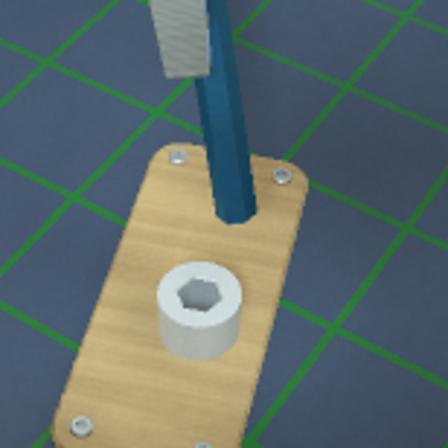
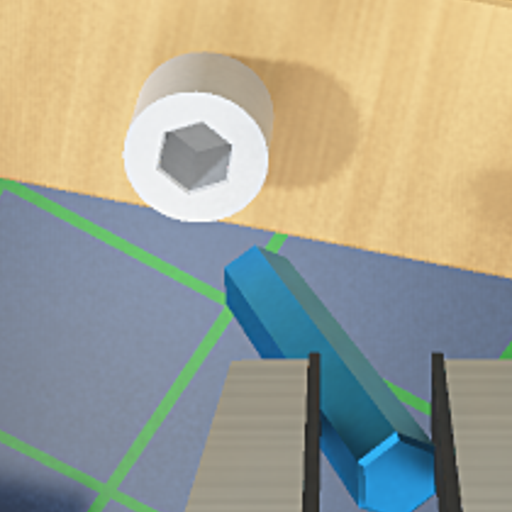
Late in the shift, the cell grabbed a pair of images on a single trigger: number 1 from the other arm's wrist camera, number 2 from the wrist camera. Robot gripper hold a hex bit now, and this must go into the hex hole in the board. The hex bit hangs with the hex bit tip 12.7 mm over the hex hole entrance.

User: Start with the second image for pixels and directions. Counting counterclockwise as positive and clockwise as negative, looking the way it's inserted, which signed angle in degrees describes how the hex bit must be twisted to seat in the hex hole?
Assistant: -12.1°
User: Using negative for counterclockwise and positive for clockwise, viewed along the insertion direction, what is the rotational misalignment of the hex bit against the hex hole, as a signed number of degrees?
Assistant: -12.1°
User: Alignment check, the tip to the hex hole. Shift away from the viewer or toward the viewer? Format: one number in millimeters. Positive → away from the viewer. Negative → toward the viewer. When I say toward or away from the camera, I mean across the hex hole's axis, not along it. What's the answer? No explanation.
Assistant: -4.7
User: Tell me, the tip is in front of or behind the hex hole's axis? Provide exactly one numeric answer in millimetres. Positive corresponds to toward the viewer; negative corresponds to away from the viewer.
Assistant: -4.7
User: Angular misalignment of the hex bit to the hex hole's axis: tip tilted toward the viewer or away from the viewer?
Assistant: Away
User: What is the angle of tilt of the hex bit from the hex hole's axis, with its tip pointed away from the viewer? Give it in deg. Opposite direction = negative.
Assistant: 13.4
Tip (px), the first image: (237, 216)
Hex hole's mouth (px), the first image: (199, 293)
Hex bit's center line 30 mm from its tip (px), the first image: (212, 52)
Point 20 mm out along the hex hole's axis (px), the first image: (201, 216)
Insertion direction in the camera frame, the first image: [0.03, 0.68, 0.73]
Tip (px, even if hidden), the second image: (255, 279)
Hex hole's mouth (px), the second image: (195, 157)
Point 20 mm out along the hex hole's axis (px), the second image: (172, 264)
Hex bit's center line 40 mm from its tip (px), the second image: (398, 478)
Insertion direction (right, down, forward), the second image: [0.03, -0.30, 0.95]
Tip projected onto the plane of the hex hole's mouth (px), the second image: (264, 211)
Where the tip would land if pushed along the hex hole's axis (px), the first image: (234, 265)
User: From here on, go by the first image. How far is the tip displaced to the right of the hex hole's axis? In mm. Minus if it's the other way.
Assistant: 5.9
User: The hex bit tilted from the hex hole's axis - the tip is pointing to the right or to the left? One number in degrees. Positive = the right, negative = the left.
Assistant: 9.7
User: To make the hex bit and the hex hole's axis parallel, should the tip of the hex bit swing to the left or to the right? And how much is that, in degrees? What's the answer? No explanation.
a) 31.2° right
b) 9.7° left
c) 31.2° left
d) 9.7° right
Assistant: b
